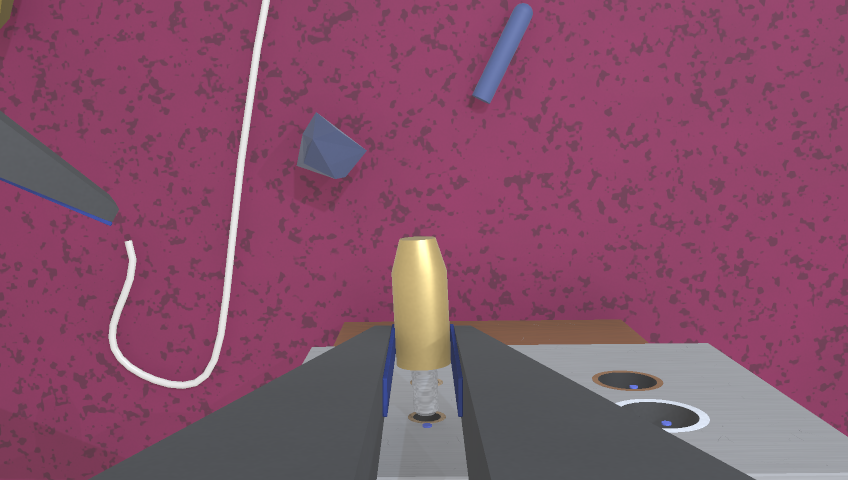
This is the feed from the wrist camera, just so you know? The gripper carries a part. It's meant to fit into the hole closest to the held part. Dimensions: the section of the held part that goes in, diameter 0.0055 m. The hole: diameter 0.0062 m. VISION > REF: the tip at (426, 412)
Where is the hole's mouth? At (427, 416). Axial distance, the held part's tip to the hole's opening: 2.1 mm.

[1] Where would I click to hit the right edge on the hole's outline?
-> (441, 416)
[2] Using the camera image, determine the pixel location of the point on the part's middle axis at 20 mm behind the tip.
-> (421, 321)
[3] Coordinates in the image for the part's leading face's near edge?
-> (426, 415)
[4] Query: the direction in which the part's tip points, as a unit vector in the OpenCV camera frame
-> [0.05, 0.99, 0.11]
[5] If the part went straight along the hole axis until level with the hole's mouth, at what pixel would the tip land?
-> (426, 422)
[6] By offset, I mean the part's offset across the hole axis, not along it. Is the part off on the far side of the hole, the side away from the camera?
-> No
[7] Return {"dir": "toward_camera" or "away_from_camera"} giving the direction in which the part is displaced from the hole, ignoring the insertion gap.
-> {"dir": "toward_camera"}
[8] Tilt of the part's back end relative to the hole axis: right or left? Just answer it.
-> Left
